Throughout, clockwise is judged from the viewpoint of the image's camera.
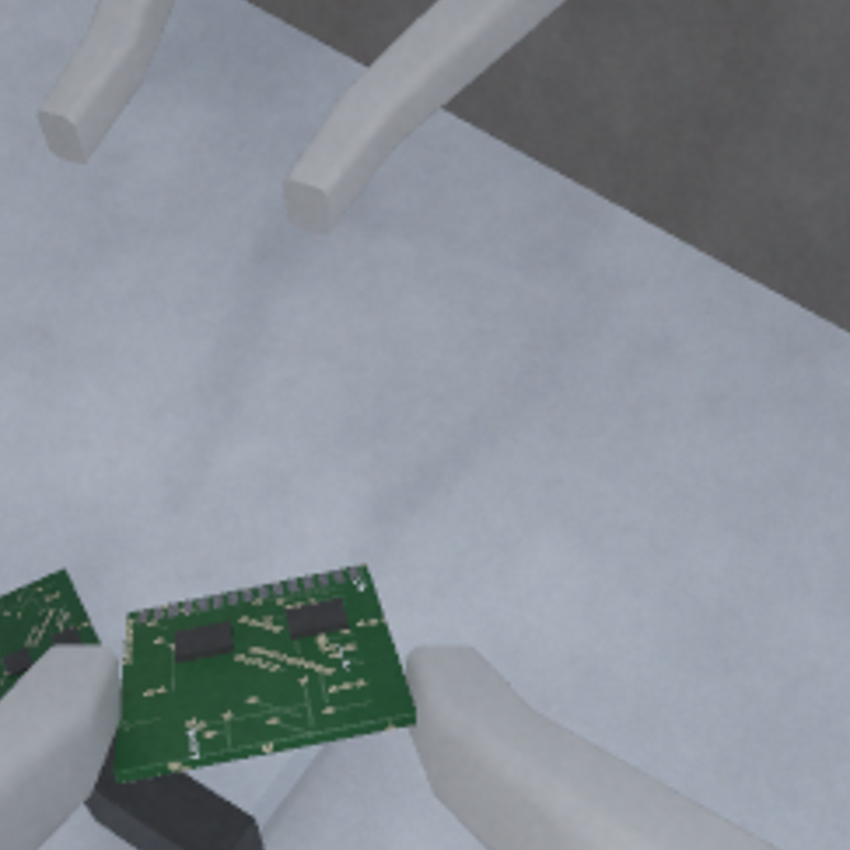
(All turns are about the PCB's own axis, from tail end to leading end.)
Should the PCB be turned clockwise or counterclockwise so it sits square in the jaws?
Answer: clockwise
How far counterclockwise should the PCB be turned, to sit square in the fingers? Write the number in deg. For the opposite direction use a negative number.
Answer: -11
